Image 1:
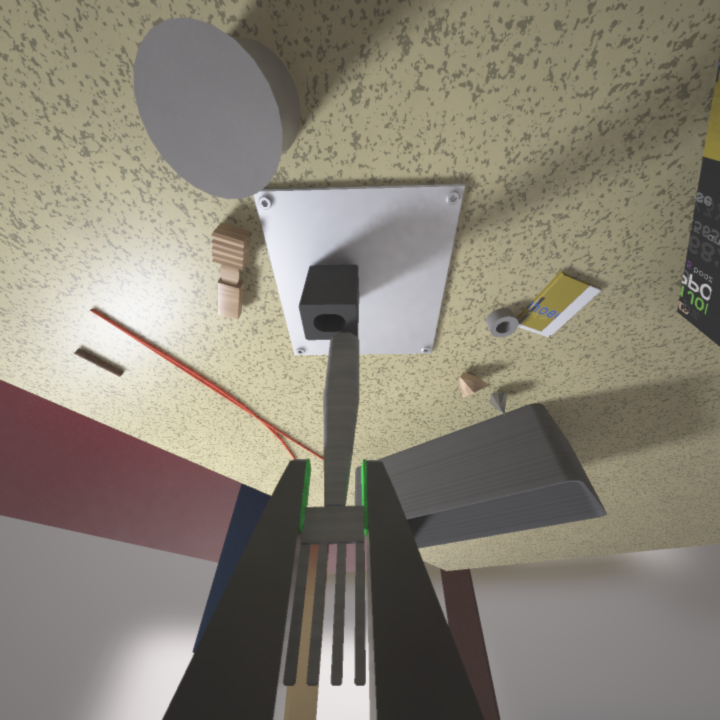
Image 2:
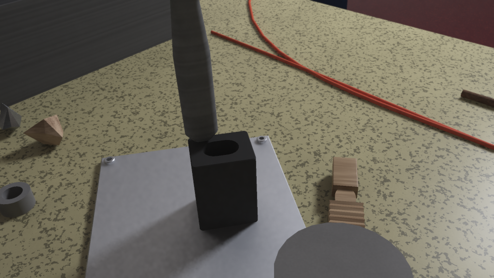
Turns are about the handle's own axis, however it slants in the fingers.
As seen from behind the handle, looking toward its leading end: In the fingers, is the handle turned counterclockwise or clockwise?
counterclockwise
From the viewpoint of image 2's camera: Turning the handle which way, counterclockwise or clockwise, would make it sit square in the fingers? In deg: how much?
clockwise, 8°
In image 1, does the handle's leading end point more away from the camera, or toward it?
away
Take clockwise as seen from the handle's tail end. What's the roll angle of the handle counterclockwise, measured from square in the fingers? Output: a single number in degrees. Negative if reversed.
8
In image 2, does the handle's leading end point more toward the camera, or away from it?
away
